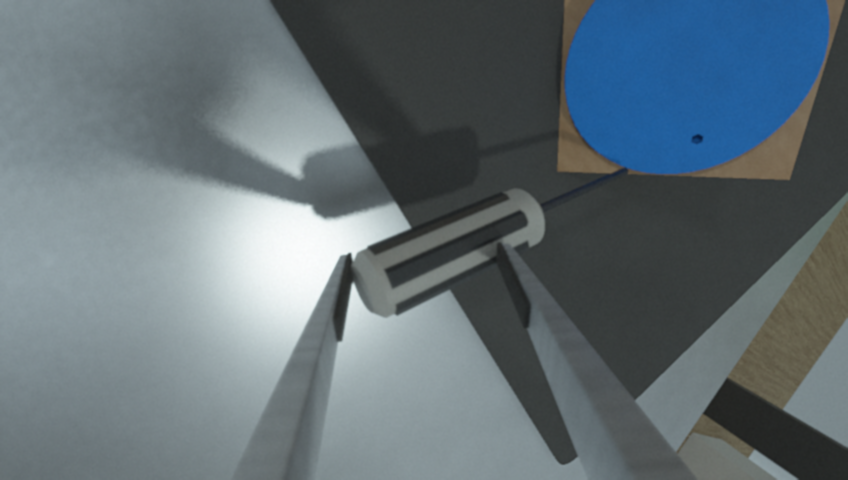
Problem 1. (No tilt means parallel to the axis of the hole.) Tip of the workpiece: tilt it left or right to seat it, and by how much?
Left by 31°

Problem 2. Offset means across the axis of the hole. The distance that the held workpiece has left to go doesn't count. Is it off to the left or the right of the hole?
left

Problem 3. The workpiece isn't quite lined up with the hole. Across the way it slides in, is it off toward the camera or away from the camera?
away
